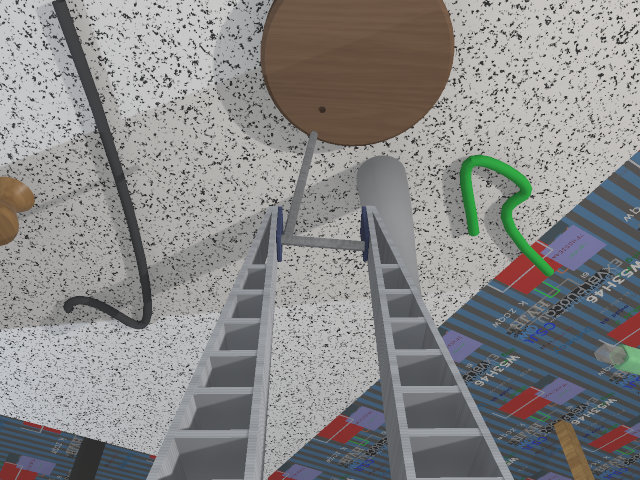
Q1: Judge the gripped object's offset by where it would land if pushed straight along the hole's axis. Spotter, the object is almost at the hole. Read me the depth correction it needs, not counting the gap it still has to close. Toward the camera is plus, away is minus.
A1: -4.9 mm

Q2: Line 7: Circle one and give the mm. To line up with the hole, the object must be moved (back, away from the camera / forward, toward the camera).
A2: Back, away from the camera, 4.9 mm

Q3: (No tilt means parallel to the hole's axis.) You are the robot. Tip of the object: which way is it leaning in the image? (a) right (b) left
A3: a

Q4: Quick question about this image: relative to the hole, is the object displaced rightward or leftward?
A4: It's displaced leftward.
